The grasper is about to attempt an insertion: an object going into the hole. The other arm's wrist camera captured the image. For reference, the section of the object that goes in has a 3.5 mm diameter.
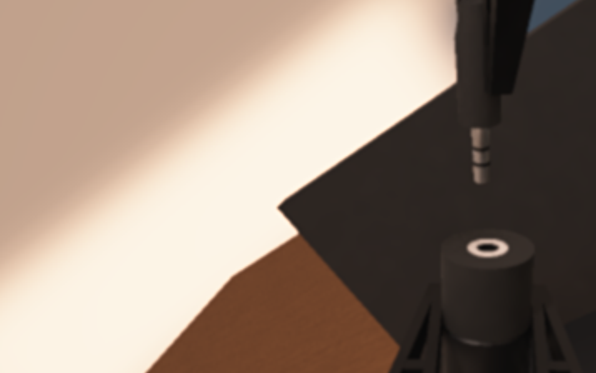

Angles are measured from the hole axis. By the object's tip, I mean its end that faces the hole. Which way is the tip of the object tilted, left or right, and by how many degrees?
Right, 2 degrees
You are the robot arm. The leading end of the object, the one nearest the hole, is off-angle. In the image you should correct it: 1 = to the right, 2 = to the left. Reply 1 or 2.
2
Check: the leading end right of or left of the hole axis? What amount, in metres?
Left, 0.0011 m
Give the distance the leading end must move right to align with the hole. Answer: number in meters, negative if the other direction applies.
0.0011
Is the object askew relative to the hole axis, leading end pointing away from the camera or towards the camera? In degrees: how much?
Away, 7 deg
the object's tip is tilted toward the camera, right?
no
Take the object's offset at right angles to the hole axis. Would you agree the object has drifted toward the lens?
No
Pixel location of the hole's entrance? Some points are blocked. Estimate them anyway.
(487, 247)
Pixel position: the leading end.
(482, 181)
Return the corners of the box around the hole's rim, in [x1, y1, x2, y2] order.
[476, 243, 499, 252]
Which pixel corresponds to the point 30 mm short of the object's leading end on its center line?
(477, 42)
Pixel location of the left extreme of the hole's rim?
(476, 247)
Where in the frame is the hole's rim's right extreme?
(499, 247)
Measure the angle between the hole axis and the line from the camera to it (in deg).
65 deg
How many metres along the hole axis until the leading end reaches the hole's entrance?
0.0031 m
